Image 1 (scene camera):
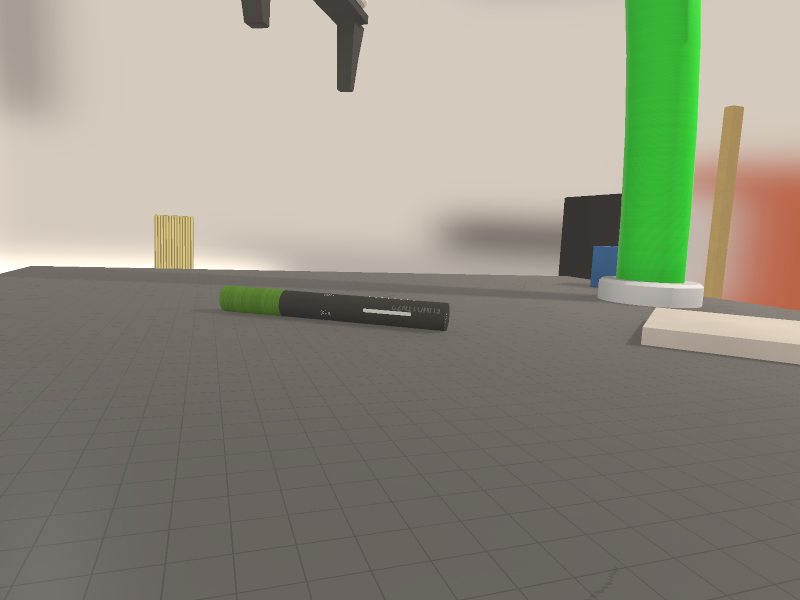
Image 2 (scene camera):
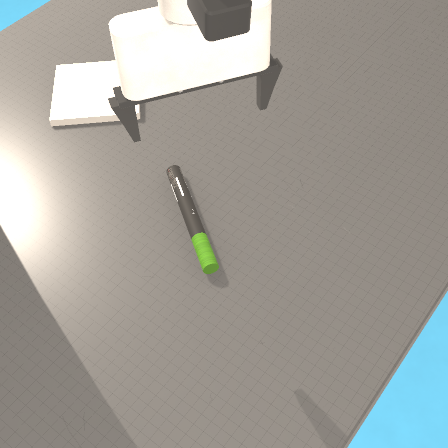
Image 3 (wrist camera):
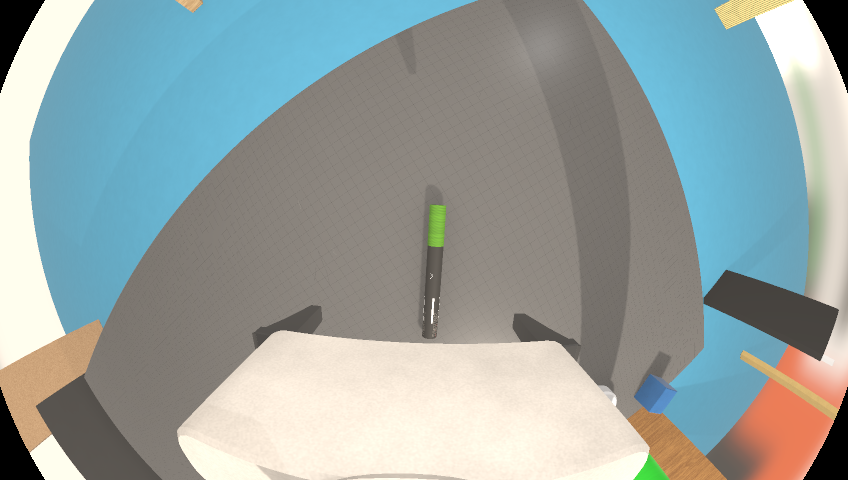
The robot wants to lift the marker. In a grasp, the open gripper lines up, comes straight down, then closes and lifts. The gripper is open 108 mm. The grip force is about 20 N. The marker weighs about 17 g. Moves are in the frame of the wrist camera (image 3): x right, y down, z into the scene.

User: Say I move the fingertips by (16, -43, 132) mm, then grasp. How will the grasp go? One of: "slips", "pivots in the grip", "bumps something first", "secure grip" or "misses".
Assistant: secure grip
